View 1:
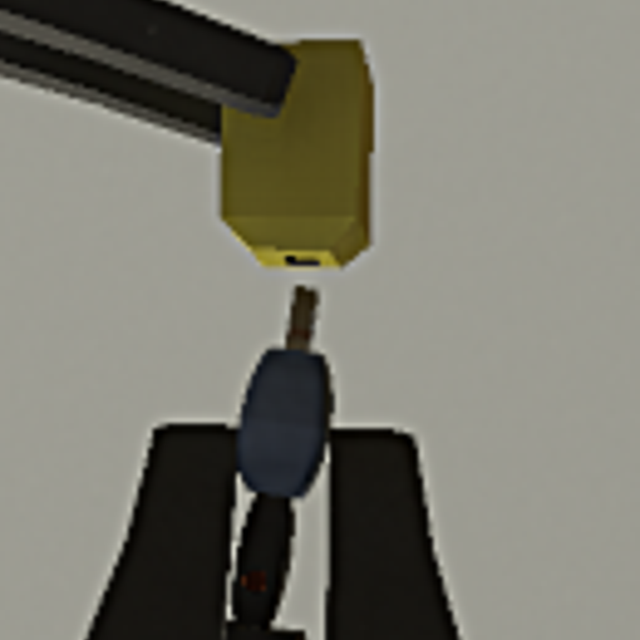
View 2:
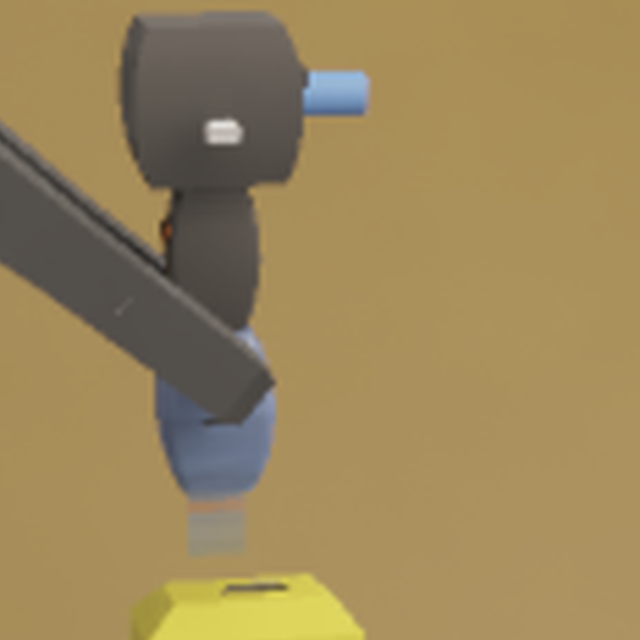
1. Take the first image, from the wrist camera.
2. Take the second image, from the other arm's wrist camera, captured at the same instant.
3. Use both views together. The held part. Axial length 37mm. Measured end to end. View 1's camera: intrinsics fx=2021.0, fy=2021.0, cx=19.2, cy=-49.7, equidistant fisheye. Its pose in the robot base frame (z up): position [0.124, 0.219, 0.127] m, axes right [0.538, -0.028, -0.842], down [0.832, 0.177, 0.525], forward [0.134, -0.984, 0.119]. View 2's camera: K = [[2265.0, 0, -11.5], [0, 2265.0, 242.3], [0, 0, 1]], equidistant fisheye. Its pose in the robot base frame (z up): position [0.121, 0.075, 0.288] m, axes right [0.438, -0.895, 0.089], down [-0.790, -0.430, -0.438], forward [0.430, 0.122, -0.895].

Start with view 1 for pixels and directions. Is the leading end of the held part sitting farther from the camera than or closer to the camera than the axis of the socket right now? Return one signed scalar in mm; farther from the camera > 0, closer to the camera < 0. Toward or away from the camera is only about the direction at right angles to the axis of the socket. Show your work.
View 1: tip at (307, 289), socket at (302, 261)
View 2: tip at (215, 551), socket at (255, 587)
Let g be the gap along the axis, d the offset away from view 1's camera, and s the offset to the right in view 1
s ≈ 0.5 mm
In view 1 it looks 2.2 mm out along the axis: 0.99 g + 0.14 d = 2.2
In view 2 it looks -2.8 mm across the axis (right is positive): 1.0 d - 0.06 s = -2.8
Solving: g = 2.6 mm, d = -2.8 mm
Final answer: -2.8
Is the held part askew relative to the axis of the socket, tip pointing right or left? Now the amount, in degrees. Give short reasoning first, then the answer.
Tip at (307, 289)
20 mm back along its center line: (266, 543)
If it were straight, that would be at (297, 545)
The difference has a component of 31.0 px left
At about 13.01 px/mm, that's 31.0 / 13.01 = 2.4 mm
Its rear end leans asin(2.4 / 20) = 7° that way, so its tip points right
Final answer: 7 deg right
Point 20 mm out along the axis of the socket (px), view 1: (292, 512)
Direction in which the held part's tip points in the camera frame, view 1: [0.18, -0.95, 0.26]
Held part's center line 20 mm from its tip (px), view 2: (212, 272)
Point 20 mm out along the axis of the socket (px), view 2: (249, 303)
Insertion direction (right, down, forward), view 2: [0.04, 0.99, 0.10]
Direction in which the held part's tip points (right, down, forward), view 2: [0.04, 0.98, 0.22]
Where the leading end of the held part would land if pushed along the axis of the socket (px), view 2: (215, 587)
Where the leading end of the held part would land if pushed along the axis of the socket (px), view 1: (308, 256)
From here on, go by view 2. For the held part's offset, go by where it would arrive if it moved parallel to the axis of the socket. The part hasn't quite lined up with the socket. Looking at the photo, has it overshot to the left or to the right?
It has overshot to the left.
